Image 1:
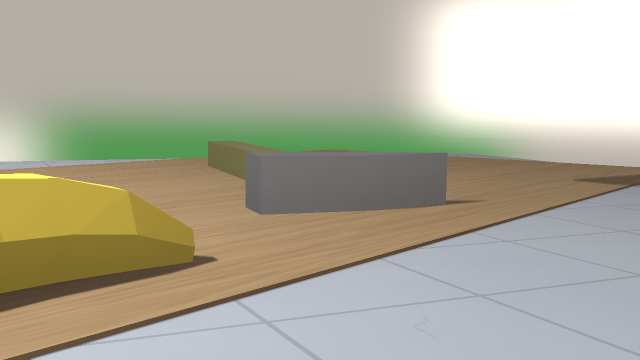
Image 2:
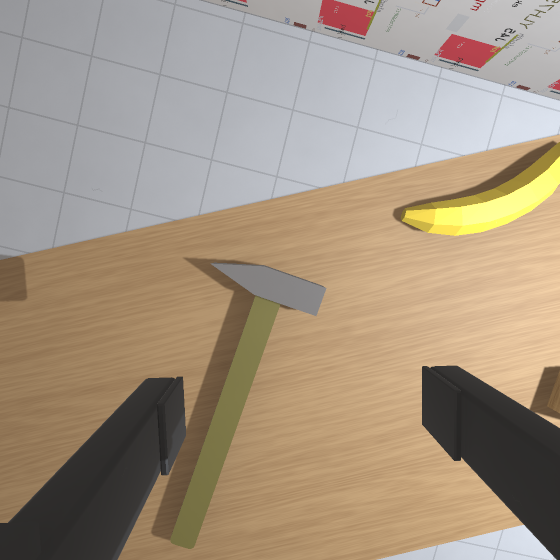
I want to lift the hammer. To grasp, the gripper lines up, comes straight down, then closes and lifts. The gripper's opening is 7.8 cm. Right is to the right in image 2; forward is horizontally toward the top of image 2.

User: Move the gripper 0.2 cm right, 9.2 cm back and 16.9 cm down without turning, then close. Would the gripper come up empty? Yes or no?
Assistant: Yes

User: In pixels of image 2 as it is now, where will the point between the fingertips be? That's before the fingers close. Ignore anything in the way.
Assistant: (285, 426)

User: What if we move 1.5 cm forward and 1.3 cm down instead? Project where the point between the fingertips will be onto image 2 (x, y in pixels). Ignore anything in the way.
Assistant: (301, 347)

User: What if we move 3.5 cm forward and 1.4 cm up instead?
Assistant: (309, 300)
